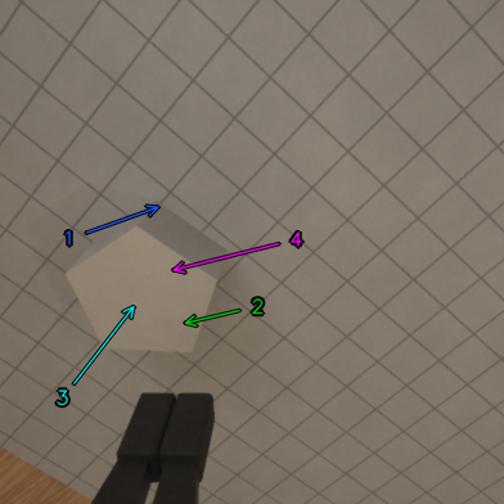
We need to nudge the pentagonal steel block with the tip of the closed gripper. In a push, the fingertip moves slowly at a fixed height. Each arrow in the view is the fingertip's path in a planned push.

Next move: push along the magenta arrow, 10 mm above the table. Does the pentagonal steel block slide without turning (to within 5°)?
Yes.
